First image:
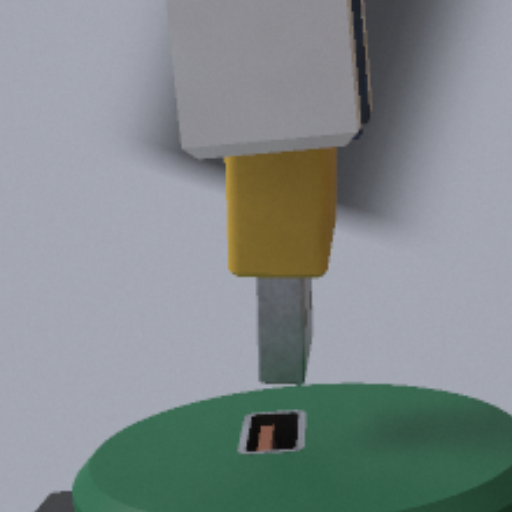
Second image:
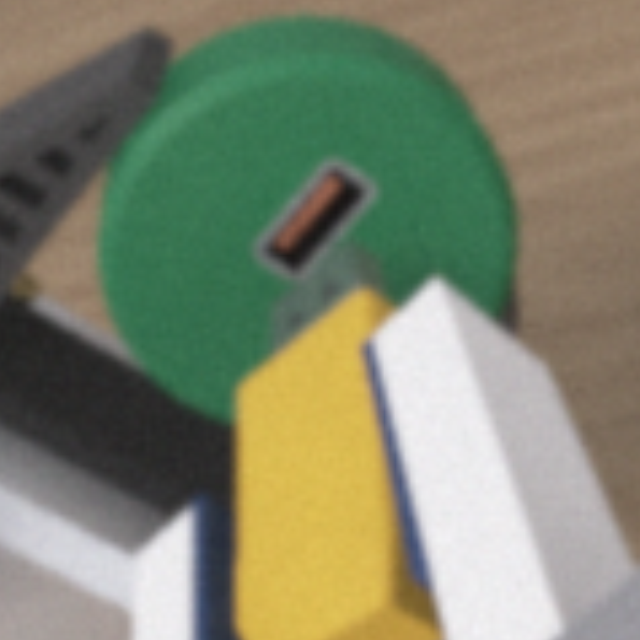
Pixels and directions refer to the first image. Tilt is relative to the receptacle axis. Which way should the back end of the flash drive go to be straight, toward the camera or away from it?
Away from the camera, by 10°.

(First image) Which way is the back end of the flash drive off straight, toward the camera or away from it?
Toward the camera, by 10°.

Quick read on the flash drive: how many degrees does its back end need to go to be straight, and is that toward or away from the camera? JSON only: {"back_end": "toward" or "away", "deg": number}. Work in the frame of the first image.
{"back_end": "away", "deg": 10}

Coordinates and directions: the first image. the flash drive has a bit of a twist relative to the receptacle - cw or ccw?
cw

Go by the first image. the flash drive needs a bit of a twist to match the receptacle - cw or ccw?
ccw

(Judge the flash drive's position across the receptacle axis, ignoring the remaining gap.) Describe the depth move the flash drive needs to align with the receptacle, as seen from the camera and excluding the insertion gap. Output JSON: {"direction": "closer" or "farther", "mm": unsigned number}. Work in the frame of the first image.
{"direction": "farther", "mm": 2.3}

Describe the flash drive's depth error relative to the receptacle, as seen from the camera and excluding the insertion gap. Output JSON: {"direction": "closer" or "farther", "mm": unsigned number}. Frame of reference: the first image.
{"direction": "closer", "mm": 2.3}

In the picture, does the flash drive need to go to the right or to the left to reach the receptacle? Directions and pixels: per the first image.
It needs to go to the left.

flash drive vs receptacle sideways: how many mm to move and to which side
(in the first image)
2.1 mm, left

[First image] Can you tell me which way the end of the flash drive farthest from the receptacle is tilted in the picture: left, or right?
Right
